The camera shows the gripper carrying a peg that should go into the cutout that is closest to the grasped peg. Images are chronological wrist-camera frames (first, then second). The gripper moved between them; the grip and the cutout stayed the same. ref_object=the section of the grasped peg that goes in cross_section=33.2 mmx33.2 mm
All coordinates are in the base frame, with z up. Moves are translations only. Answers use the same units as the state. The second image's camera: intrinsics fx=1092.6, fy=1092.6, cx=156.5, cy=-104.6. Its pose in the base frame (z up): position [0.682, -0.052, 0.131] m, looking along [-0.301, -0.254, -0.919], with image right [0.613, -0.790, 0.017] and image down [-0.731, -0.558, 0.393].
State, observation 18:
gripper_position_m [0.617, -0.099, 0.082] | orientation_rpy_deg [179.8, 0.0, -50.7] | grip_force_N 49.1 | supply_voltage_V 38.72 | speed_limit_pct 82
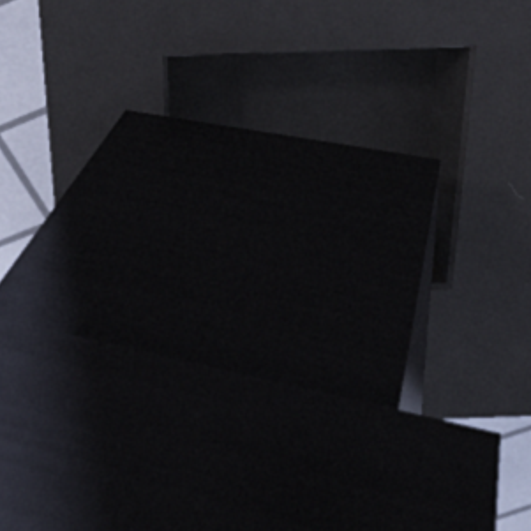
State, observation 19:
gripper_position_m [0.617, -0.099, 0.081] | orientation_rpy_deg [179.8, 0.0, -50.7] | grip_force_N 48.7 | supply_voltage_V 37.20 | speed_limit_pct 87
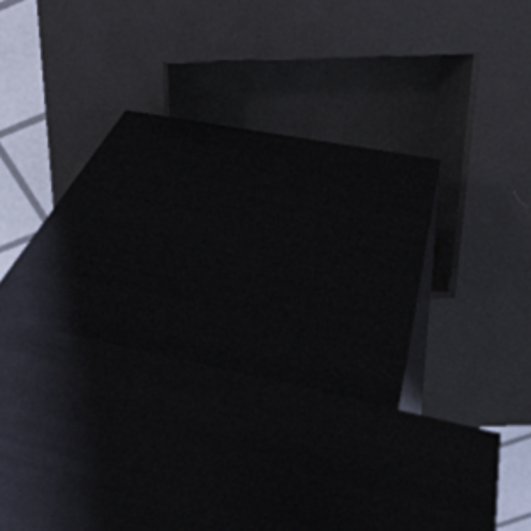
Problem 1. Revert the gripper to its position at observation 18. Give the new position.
[0.617, -0.099, 0.082]
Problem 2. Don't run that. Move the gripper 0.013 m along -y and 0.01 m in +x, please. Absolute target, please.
[0.627, -0.112, 0.081]
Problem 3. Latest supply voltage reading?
37.20 V
